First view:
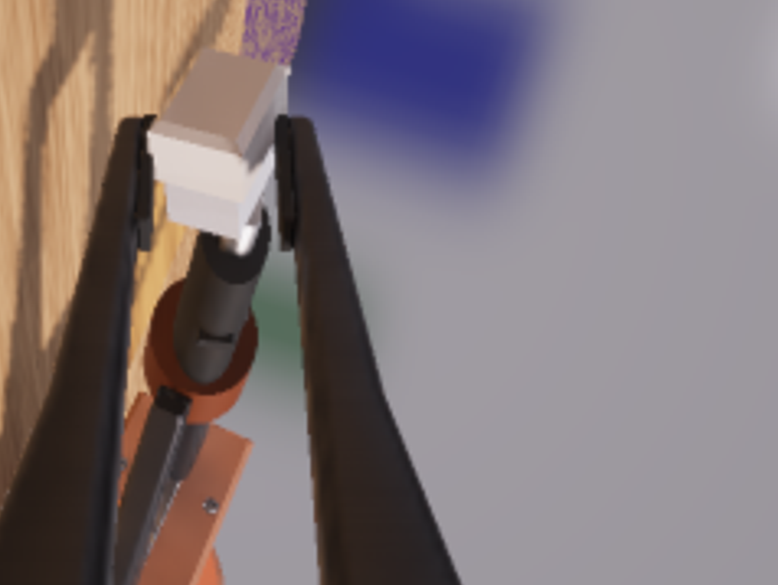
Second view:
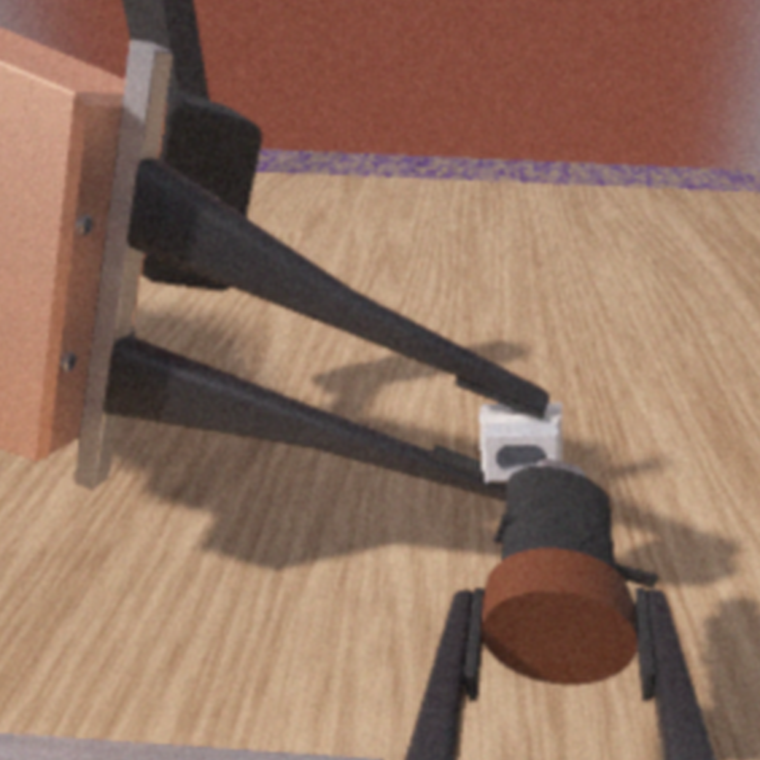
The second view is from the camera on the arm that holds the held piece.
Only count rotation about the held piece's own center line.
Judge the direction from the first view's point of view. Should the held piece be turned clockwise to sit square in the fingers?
yes

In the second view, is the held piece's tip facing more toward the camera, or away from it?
away
